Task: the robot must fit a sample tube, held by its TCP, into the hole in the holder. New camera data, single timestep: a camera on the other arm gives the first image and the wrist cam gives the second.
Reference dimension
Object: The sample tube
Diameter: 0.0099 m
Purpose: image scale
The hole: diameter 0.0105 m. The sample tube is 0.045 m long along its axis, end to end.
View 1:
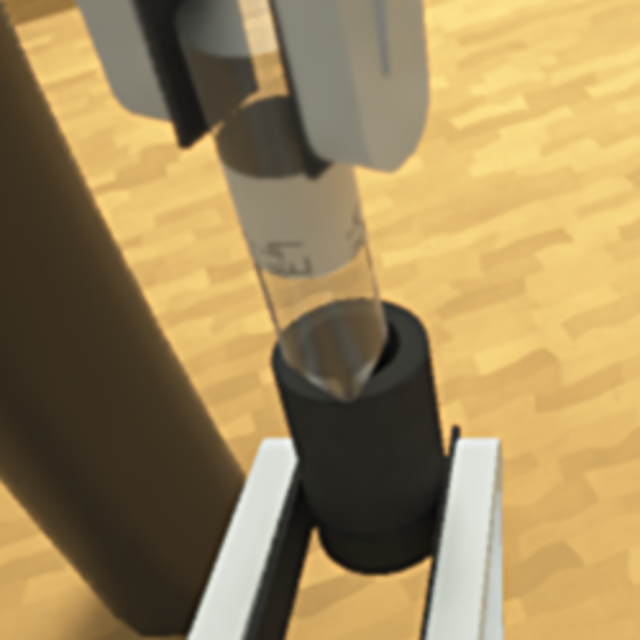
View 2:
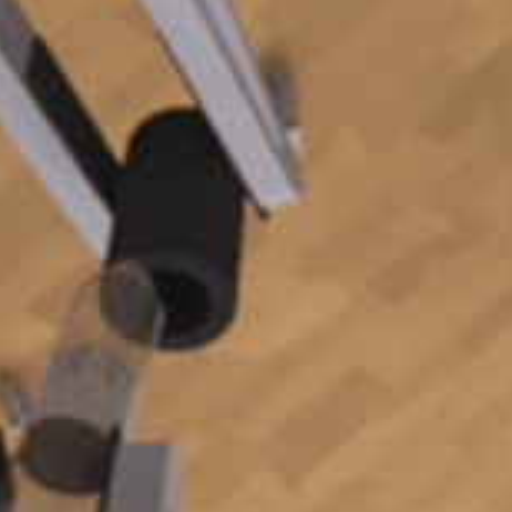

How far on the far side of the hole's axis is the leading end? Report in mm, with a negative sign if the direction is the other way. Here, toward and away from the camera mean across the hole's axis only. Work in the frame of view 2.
-5
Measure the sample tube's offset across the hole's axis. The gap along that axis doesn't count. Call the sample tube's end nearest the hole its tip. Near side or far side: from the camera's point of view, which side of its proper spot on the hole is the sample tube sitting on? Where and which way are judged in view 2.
Near side
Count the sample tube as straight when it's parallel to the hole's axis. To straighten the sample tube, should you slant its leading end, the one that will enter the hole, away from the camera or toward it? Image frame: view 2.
toward
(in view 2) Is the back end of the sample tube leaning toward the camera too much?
Yes
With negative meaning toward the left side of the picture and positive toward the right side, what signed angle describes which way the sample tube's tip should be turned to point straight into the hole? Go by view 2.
-5°
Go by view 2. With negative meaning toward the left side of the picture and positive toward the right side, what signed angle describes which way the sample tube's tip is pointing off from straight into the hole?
+5°
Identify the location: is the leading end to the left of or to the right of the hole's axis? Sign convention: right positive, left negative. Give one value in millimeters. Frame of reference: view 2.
-5
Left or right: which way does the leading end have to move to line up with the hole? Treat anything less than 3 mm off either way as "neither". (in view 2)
Right
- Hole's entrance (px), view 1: (350, 346)
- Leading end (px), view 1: (348, 391)
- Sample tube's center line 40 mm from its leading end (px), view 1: (263, 69)
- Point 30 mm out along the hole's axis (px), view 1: (298, 98)
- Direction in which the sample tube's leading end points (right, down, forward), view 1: [-0.03, 0.65, 0.76]
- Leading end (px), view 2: (133, 266)
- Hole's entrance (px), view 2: (167, 303)
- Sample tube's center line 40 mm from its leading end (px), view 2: (52, 502)
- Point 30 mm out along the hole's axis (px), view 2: (140, 498)
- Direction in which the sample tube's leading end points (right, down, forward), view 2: [0.05, -0.55, 0.83]
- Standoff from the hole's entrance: 0 mm
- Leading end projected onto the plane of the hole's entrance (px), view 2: (133, 264)
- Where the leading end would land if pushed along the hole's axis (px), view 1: (348, 393)
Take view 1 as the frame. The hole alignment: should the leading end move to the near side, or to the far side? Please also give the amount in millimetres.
Far side, 7 mm
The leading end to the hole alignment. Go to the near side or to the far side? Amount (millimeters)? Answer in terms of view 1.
Far side, 7 mm
